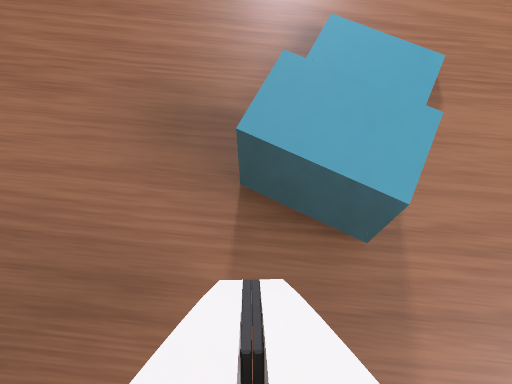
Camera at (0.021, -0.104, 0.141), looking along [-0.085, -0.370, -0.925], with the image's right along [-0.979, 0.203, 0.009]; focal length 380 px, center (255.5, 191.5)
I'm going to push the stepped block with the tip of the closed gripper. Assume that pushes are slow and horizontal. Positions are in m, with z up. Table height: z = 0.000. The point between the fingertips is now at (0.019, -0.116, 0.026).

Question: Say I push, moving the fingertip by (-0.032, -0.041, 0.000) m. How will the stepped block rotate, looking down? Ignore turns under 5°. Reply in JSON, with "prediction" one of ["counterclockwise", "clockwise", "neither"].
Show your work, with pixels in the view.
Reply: The push goes from (251, 306) to (320, 163).
In the view, it goes mostly up.
The center of mass is at (338, 132). Projected to the push's height, it's at (344, 118).
The push's line passes through the center of mass.
Pushing up, through the center of mass, slides it with almost no turn.
Answer: {"prediction": "neither"}
